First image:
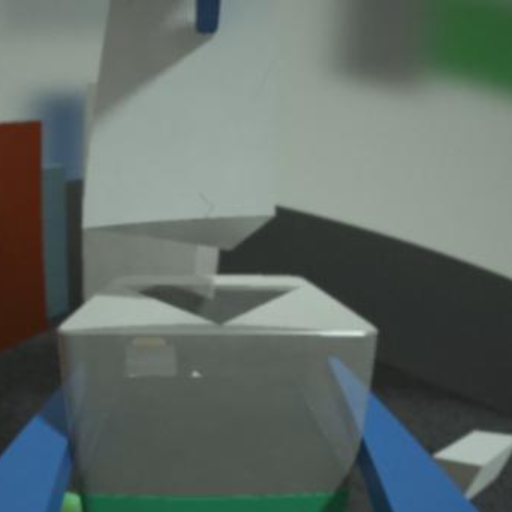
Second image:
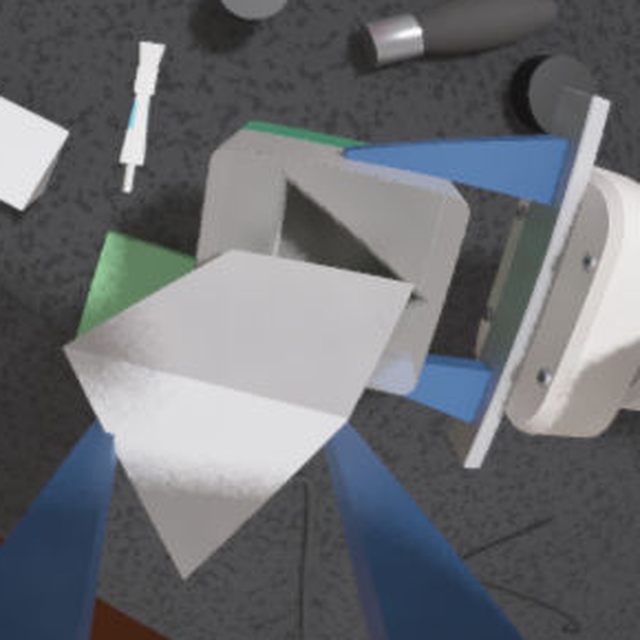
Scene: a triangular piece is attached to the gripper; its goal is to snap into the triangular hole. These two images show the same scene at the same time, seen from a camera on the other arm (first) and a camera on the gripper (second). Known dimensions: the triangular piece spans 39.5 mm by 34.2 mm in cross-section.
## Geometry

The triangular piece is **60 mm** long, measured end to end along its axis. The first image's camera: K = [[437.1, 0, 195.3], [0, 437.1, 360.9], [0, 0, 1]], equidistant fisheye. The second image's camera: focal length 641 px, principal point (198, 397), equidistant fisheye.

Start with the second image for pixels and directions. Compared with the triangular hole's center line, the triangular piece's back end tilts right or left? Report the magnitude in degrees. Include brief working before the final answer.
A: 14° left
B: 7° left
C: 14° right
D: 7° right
Leading end at (314, 316)
50 mm back along its center line: (220, 421)
If it were straight, that would be at (297, 457)
The difference has a component of 80.5 px left
At about 6.89 px/mm, that's 80.5 / 6.89 = 11.7 mm
Its back end leans asin(11.7 / 50) = 14° that way, so its leading end points right
=> A

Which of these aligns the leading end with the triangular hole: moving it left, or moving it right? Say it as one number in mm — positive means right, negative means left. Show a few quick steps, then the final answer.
Leading end at (314, 316), triangular hole at (321, 277)
Gap along the axis ≈ 13.1 mm
Pushed straight in, it lands at (317, 294)
Its miss has a component of 2.6 px left
Scale that way ≈ 4.36 px/mm
Offset = 2.6 / 4.36 = 0.6 mm
=> 0.6

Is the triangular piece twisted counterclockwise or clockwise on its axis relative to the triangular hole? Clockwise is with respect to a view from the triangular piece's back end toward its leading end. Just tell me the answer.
Counterclockwise

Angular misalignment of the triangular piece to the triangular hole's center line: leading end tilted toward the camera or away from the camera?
Away

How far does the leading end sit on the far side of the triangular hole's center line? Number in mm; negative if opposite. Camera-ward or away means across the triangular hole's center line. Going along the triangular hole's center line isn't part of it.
4.1

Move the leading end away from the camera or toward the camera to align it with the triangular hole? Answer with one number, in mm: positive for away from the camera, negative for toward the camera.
-4.1
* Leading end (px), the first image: (193, 232)
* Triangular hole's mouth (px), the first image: (213, 294)
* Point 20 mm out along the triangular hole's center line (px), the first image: (214, 198)
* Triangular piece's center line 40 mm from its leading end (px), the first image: (201, 67)
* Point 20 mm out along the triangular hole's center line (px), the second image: (317, 312)
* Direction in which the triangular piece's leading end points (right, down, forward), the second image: [0.43, -0.41, 0.81]
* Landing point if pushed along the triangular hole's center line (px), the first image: (193, 294)

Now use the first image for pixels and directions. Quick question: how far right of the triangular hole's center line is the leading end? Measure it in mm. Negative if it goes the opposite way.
-4.2

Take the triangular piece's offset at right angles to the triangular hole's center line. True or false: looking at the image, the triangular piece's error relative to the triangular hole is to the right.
False
